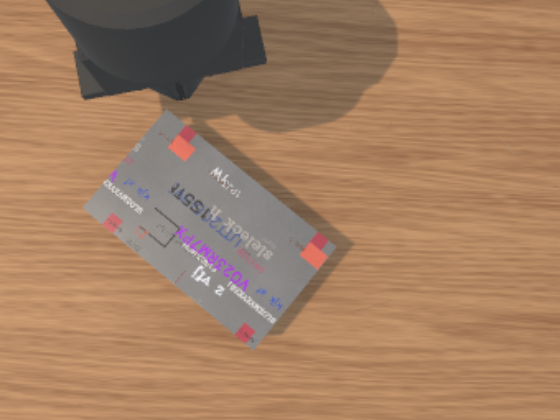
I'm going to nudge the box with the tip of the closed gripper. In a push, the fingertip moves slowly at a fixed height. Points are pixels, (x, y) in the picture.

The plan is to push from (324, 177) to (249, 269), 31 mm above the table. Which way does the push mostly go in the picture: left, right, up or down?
down

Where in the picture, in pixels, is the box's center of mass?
(211, 229)

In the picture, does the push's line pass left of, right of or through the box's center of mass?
Right of it

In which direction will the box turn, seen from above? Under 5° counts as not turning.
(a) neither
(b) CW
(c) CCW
b
